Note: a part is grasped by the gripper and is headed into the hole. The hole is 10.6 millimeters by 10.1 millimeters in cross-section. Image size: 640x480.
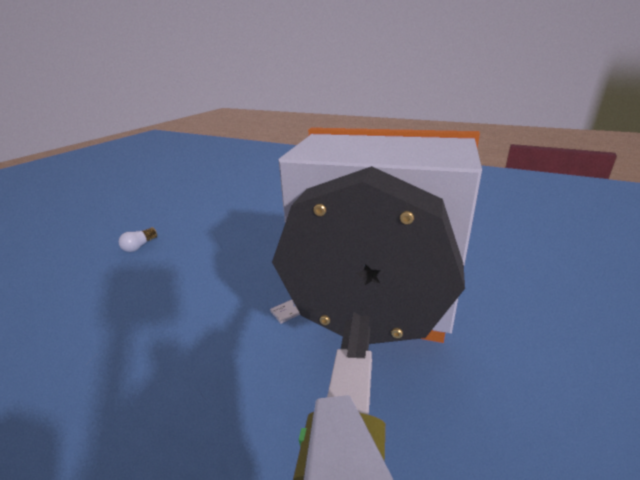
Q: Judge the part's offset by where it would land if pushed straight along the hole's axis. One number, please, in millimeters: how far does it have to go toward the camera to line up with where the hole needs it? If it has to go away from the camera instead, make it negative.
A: -1.9 mm
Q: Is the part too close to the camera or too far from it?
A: Too close
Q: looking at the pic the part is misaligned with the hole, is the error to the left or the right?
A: to the right
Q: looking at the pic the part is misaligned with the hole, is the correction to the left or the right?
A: to the left
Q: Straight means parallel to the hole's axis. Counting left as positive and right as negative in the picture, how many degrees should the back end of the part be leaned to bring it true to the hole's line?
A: 6°
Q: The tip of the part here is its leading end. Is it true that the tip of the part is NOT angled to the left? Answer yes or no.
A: no
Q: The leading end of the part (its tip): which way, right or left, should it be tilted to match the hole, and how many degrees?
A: Right, 6°
